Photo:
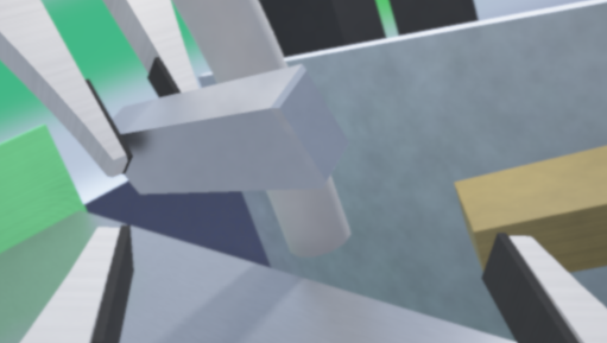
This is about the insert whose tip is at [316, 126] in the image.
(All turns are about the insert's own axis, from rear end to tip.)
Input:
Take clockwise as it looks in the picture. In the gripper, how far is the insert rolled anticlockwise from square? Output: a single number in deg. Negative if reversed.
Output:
22.4

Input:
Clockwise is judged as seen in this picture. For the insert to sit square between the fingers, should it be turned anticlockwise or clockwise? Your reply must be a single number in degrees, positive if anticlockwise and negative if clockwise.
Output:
-22.4

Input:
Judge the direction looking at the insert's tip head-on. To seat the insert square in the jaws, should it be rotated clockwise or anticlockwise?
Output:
Clockwise
